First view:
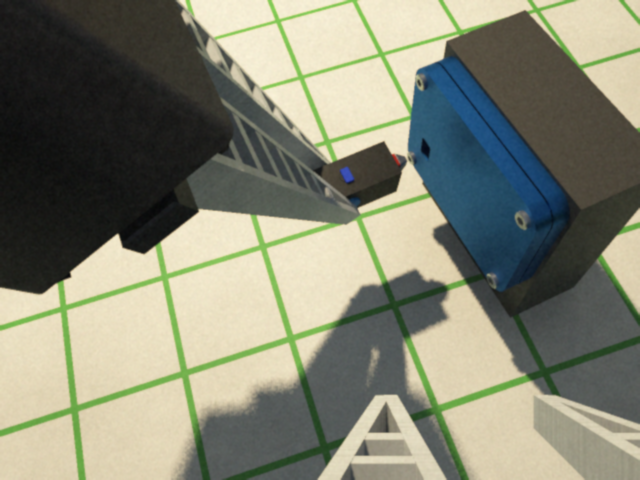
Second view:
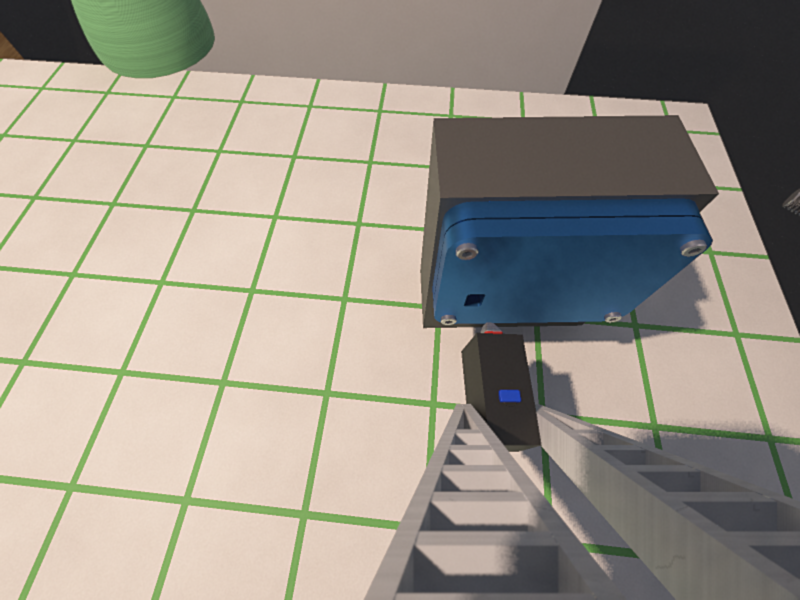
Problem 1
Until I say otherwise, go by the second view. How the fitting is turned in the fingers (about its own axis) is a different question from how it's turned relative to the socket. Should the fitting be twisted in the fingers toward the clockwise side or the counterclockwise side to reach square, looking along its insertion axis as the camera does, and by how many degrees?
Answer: the counterclockwise side, 8 degrees
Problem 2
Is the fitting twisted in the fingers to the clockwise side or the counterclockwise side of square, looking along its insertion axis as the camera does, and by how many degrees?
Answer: the clockwise side, 8 degrees
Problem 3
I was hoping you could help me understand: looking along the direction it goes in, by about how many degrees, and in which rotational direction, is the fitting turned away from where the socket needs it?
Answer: 8° clockwise
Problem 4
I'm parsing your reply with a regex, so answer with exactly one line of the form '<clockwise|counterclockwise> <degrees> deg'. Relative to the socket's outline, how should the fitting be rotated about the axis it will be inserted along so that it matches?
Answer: counterclockwise 8 deg
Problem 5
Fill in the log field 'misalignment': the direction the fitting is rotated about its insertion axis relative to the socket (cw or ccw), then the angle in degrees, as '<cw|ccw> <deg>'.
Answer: cw 8
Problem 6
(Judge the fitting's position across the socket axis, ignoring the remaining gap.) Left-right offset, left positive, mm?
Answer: -3.5 mm
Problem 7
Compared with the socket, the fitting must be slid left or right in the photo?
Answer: Left
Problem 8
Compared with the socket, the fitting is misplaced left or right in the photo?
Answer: Right
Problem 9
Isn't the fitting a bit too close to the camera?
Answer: Yes
